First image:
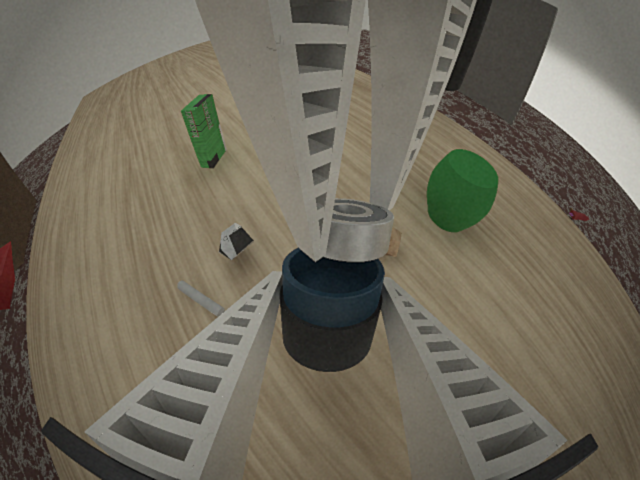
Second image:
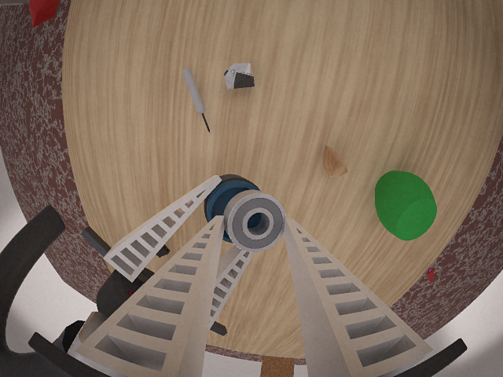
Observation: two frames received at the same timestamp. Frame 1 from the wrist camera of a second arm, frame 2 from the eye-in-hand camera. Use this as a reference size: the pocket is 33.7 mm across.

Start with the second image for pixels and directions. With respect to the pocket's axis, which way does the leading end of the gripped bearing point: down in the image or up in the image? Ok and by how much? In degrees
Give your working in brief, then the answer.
Leading end at [251, 217]
10 mm back along its center line: [256, 222]
If it were straight, that would be at [255, 223]
The difference has a component of 0.7 px up in the image
At about 1.76 px/mm, that's 0.7 / 1.76 = 0.4 mm
Its back end leans asin(0.4 / 10) = 2° that way, so its leading end points down in the image
Answer: 2° down
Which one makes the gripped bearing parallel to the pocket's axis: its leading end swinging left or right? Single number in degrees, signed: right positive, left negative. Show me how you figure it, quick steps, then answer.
Leading end at [251, 217]
10 mm back along its center line: [256, 222]
If it were straight, that would be at [255, 223]
The difference has a component of 1.3 px right
At about 1.82 px/mm, that's 1.3 / 1.82 = 0.7 mm
Its back end leans asin(0.7 / 10) = 4° that way, so its leading end points left
Answer: 4
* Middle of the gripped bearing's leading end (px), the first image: [345, 241]
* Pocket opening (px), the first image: [333, 264]
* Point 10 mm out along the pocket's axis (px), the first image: [335, 241]
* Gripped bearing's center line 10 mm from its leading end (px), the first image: [348, 215]
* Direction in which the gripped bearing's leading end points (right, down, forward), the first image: [-0.07, 0.92, 0.39]
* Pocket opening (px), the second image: [239, 214]
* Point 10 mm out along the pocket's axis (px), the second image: [242, 219]
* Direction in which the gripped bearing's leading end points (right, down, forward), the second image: [-0.31, -0.12, 0.94]
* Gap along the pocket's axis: 8.2 mm
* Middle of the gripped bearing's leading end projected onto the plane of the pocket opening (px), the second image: [247, 214]
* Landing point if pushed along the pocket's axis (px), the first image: [343, 259]
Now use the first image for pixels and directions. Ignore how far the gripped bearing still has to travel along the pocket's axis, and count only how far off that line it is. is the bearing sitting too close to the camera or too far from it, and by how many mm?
too far from the camera, 4.3 mm
